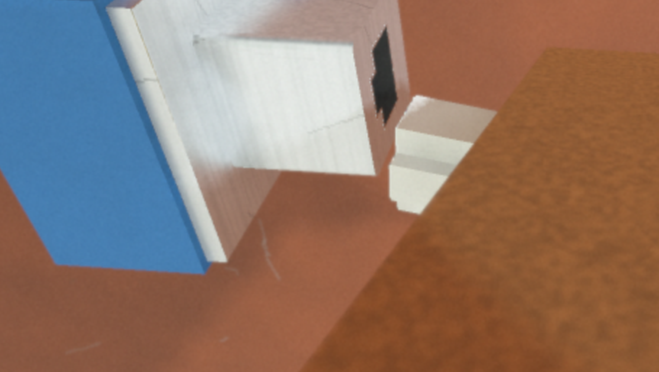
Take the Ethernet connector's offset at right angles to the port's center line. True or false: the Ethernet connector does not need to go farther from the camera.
False

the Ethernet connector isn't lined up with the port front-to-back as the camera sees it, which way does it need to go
back, away from the camera

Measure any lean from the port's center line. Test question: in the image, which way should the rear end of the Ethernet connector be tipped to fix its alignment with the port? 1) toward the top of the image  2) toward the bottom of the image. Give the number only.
1

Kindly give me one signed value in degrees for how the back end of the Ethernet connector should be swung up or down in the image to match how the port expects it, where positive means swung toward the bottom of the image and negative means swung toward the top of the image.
-7.8°

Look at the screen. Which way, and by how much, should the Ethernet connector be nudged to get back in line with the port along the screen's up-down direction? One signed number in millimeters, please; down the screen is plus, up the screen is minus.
-9 mm

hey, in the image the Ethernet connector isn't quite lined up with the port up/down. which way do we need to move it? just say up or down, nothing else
up

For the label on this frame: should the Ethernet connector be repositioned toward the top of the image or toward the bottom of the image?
Top
